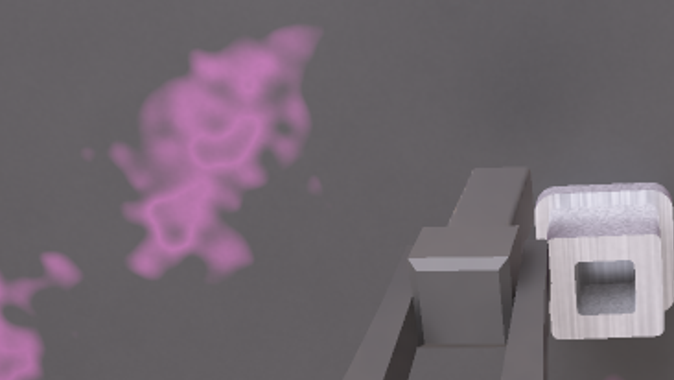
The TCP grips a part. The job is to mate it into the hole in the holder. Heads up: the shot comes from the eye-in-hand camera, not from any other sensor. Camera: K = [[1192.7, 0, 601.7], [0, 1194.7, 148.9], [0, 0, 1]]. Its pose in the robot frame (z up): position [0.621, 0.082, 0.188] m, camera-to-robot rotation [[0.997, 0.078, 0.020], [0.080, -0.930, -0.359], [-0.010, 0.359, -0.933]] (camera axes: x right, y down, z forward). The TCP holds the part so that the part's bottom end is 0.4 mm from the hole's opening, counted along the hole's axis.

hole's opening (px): (605, 288)
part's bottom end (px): (503, 194)
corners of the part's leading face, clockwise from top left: (471, 167), (530, 166), (535, 220), (476, 221)
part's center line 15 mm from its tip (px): (484, 246)
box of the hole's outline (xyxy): [573, 259, 636, 315]
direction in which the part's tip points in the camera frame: [0.07, -0.36, 0.93]
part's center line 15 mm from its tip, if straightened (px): (492, 246)
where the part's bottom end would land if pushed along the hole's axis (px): (503, 193)

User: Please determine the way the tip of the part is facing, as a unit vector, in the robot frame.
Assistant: [0.06, 0.00, -1.00]

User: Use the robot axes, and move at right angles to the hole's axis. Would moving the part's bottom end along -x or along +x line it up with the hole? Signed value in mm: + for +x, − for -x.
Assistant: 14

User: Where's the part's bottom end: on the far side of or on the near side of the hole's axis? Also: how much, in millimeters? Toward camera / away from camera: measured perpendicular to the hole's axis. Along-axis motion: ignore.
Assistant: near side, 12 mm

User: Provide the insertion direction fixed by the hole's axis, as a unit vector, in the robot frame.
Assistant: [0.00, 0.00, -1.00]

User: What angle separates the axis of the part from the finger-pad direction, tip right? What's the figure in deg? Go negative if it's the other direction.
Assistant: 3
